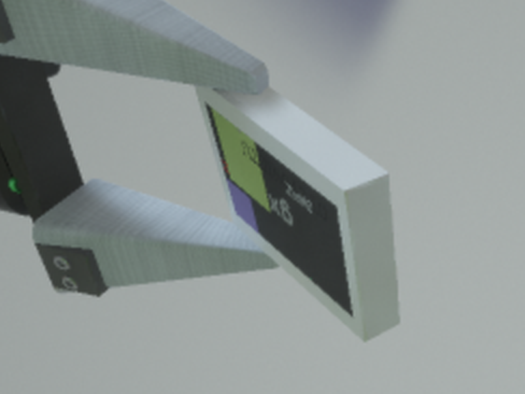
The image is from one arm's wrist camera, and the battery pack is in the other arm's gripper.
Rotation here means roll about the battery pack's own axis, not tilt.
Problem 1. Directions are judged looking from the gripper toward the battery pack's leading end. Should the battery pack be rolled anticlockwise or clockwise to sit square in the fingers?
Anticlockwise
